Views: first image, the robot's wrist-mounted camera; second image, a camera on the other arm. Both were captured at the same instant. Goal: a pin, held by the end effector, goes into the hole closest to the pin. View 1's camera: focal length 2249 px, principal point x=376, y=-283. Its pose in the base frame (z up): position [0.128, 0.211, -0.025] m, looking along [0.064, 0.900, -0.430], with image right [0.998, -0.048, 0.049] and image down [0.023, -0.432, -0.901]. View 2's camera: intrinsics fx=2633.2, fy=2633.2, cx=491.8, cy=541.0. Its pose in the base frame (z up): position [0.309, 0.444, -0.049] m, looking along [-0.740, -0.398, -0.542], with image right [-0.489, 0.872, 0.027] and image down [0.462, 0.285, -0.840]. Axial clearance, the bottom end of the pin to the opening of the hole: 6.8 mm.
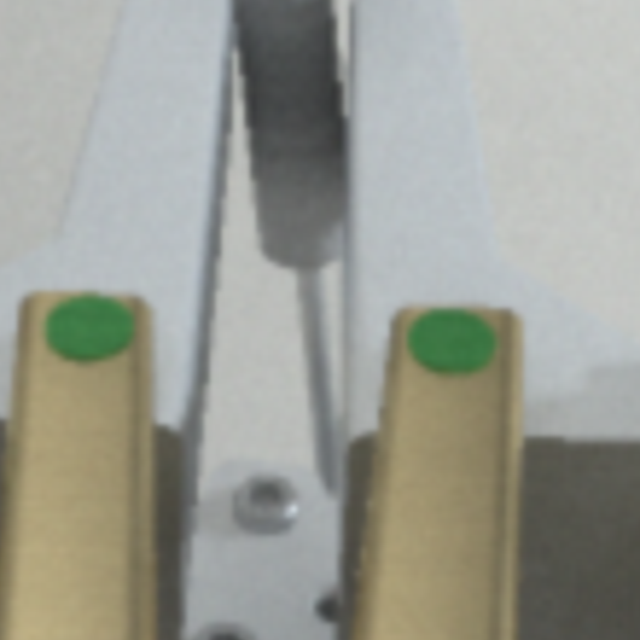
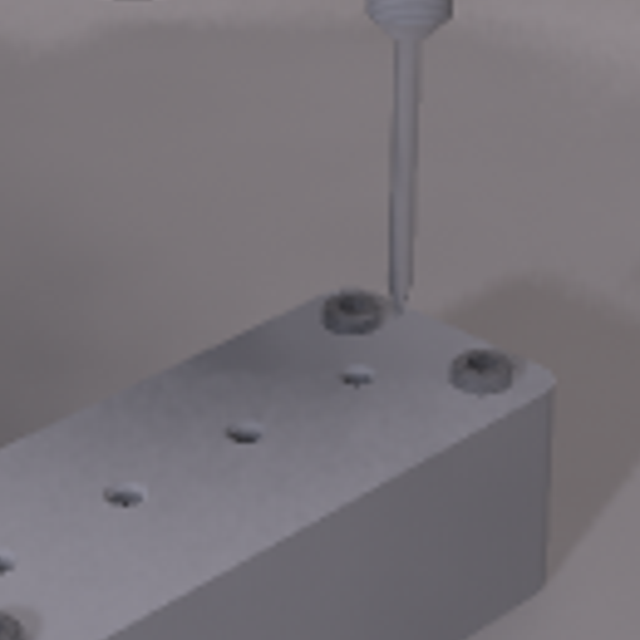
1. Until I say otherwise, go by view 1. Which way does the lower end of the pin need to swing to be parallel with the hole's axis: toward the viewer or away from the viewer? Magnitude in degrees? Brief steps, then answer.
If it were straight, the pin would be seen about 45° from end-on
It's seen about 43° from end-on
Its upper end leans 45 - 43 = 2° toward the viewer, so its lower end points away from the viewer
So: 2° toward
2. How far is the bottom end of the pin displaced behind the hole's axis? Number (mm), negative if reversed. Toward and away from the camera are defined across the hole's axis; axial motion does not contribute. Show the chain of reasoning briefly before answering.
View 1: lower end at x=332, y=498, hole at x=330, y=603
View 2: lower end at x=399, y=317, hole at x=357, y=375
Let g be the gap along the axis, d the offset away from view 1's camera, and s the offset to the right in view 1
s ≈ -0.3 mm
In view 1 it looks 7.7 mm out along the axis: 0.68 g + 0.73 d = 7.7
In view 2 it looks 4.9 mm out along the axis: 0.87 g - 0.29 d - 0.4 s = 4.9
Solving: g = 6.9 mm, d = 4.1 mm
So: 4.1
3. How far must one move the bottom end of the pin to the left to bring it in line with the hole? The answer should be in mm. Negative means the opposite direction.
-0.3
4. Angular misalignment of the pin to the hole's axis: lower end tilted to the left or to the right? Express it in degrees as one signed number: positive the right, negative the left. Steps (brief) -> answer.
Lower end at x=332, y=498
30 mm back along its center line: x=302, y=197
If it were straight, that would be at x=349, y=185
The difference has a component of 45.5 px to the left
At about 13.9 px/mm, that's 45.5 / 13.9 = 3.3 mm
Its upper end leans asin(3.3 / 30) = 6° that way, so its lower end points to the right
So: 6
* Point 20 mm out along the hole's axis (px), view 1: x=341, y=405
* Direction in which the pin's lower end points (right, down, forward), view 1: [0.06, 0.88, 0.47]
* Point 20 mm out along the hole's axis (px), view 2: x=357, y=164
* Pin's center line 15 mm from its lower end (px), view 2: x=404, y=148
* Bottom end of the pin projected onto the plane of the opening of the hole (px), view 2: x=398, y=387
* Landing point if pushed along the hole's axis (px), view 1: x=328, y=562
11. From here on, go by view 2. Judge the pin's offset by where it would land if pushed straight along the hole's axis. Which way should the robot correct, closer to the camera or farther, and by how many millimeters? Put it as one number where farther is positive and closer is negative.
+2.1 mm
